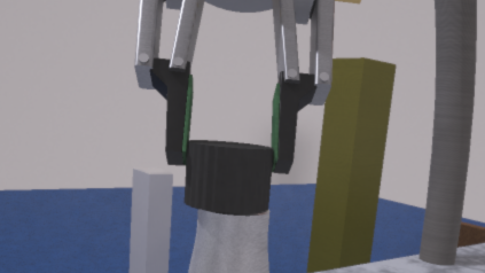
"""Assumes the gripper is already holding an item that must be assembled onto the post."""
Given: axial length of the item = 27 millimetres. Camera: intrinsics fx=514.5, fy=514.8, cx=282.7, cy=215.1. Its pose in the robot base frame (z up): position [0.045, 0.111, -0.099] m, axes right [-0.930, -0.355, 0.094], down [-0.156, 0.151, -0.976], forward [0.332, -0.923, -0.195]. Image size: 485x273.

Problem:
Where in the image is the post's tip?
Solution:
[234, 206]
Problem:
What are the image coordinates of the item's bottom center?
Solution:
[226, 204]
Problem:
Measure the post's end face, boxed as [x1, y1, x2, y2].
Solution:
[200, 200, 268, 214]
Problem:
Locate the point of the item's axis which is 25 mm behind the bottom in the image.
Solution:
[230, 149]
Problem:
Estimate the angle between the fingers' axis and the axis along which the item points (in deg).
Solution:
30°
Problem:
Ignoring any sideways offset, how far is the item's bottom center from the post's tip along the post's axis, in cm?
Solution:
0.1 cm
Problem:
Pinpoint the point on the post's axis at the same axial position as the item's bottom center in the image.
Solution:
[234, 205]
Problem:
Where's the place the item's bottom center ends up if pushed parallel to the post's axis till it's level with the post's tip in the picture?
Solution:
[226, 206]
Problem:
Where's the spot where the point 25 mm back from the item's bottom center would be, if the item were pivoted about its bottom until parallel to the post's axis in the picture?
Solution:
[230, 149]
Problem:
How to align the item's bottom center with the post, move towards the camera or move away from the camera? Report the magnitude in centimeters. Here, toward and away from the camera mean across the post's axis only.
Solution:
Can't tell exactly from this view: somewhere between 0.2 cm towards and 1.0 cm away. A closer look or another angle would help.
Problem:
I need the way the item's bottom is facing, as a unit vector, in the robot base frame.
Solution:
[0.00, 0.00, -1.00]
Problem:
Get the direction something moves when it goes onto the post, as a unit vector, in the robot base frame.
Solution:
[0.00, 0.00, -1.00]
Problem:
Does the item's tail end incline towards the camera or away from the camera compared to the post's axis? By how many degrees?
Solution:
0°
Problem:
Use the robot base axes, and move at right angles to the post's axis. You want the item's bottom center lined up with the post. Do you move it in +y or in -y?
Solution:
-y
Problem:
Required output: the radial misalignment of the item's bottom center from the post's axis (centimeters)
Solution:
0.4 cm
